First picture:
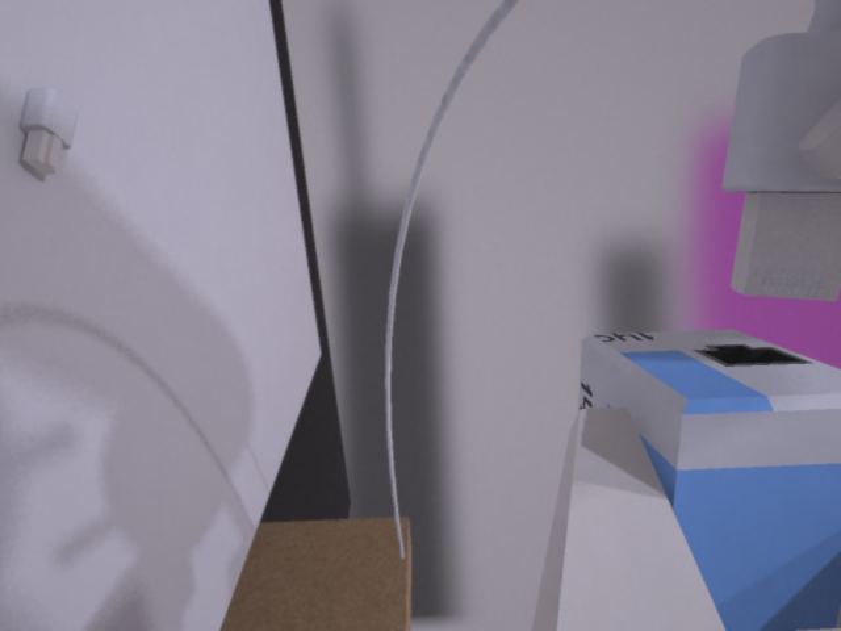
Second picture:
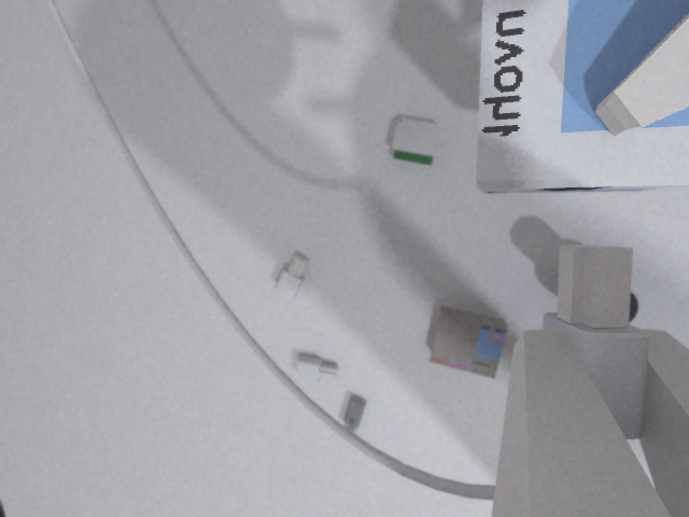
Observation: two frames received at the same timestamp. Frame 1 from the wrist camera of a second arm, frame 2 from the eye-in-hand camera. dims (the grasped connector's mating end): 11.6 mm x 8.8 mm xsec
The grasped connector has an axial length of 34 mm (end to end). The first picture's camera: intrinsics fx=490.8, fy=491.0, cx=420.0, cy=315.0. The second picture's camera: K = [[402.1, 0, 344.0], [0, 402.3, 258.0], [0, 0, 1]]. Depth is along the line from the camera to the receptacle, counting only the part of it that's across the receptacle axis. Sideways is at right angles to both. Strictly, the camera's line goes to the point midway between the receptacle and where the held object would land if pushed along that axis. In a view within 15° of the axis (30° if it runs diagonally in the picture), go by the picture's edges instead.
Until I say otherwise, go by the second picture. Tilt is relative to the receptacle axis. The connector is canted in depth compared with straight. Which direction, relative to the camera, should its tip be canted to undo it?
Toward the camera
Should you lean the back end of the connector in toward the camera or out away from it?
away
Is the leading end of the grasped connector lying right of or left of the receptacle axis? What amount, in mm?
4 mm right
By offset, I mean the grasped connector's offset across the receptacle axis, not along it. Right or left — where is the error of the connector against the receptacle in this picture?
Right
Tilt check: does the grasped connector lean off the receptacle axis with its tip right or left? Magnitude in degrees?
1.2° left
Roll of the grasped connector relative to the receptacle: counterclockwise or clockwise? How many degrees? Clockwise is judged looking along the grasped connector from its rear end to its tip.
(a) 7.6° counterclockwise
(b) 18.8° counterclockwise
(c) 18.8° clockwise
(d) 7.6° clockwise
c
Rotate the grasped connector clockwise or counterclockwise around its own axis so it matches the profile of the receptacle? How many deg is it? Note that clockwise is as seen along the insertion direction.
18.8° counterclockwise
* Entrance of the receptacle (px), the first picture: (750, 356)
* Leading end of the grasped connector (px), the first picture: (780, 294)
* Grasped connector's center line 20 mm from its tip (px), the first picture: (806, 155)
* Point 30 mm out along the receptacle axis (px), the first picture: (774, 165)
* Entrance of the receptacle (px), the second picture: (574, 188)
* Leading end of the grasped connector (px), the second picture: (594, 245)
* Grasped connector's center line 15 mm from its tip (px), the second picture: (591, 321)
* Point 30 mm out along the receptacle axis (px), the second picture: (564, 337)
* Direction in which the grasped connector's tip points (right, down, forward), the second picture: [0.00, -1.00, -0.08]
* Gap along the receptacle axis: 11 mm
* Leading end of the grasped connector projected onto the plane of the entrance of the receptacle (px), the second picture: (599, 188)
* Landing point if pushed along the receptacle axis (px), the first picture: (770, 364)
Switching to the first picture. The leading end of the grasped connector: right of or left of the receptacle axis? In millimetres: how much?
3 mm right
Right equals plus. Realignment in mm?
-3 mm
